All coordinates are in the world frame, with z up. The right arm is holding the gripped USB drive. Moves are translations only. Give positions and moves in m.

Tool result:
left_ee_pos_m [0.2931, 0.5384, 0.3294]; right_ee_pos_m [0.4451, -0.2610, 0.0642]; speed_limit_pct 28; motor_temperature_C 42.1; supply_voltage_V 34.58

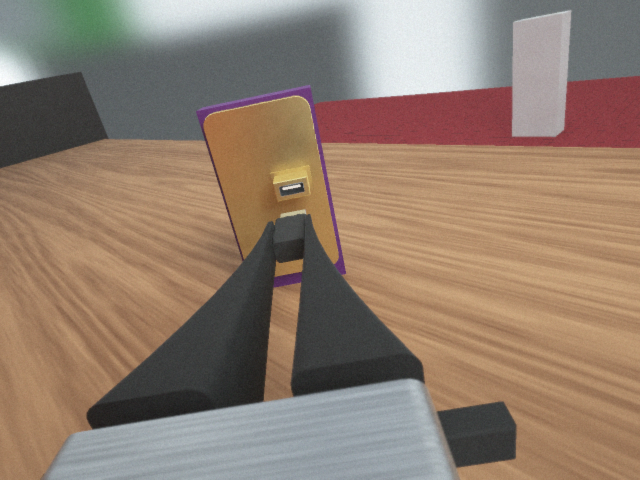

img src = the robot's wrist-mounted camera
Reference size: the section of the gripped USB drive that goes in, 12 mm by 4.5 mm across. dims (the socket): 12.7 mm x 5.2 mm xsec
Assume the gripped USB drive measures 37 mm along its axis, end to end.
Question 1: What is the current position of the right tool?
[0.4451, -0.2610, 0.0642]
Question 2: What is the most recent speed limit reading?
28%
